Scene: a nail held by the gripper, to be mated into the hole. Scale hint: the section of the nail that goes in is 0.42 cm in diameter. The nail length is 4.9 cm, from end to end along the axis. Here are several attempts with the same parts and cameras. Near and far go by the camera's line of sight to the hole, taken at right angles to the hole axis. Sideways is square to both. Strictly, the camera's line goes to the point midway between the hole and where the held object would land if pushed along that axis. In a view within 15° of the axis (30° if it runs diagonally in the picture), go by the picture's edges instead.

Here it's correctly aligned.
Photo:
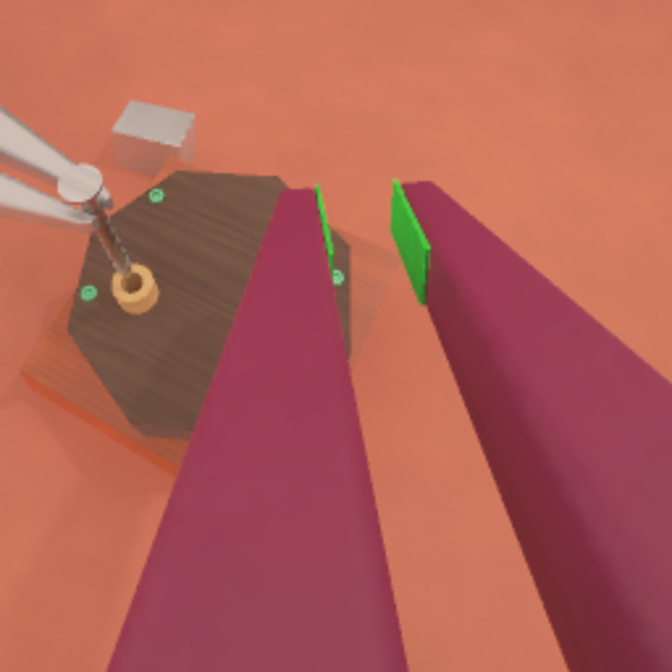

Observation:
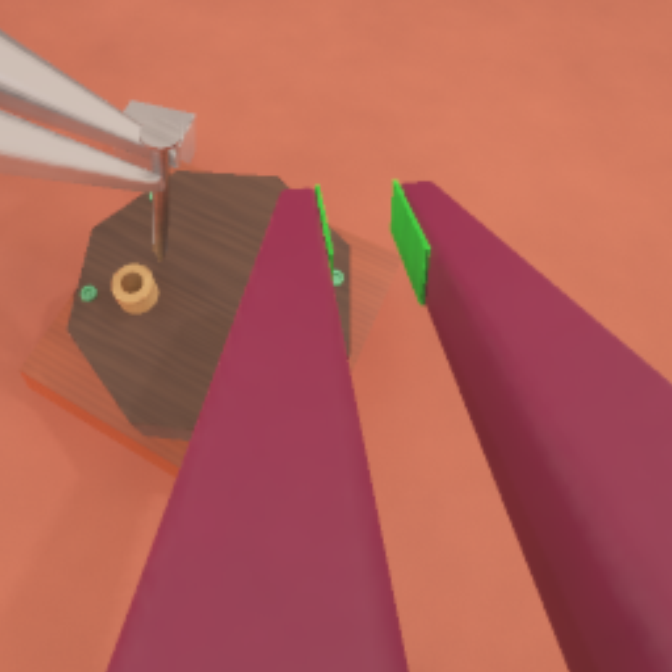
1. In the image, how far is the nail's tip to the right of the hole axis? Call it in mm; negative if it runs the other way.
9.9
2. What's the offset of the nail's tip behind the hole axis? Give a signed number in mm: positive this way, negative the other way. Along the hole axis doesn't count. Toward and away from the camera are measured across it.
1.1
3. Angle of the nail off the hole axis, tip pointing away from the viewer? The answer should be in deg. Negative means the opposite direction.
-5
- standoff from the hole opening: 2.9 mm

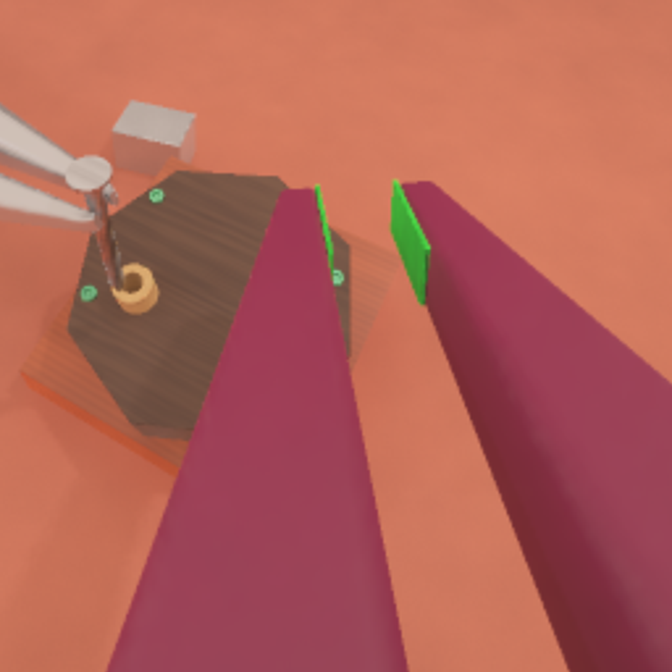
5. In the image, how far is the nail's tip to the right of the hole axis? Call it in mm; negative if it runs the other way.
-4.0
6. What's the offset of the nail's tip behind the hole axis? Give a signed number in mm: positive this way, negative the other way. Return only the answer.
-3.6
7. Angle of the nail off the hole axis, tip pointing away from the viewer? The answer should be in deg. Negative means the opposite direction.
-4
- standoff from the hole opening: 6.0 mm

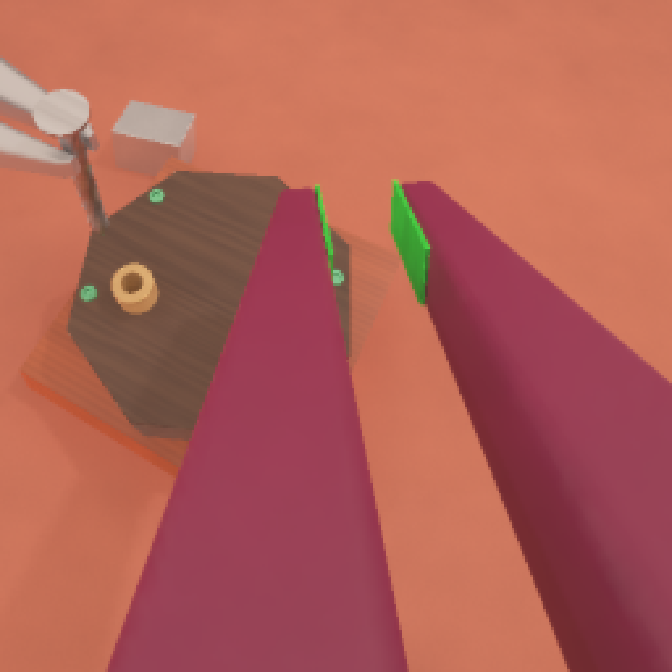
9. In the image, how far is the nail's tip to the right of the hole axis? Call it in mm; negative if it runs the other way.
-0.8
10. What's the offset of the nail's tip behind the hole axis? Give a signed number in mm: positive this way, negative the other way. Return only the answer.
1.2
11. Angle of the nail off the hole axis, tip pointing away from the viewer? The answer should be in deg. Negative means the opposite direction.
6
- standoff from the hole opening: 28.3 mm

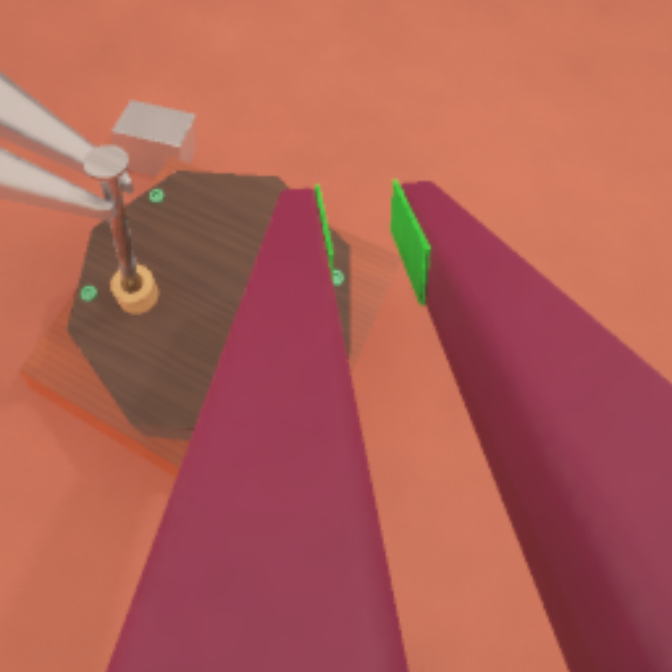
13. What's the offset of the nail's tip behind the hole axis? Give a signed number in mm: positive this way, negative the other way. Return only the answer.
-3.1
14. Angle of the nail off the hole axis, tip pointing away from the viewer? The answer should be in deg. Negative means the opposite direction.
-5
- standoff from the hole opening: 5.3 mm
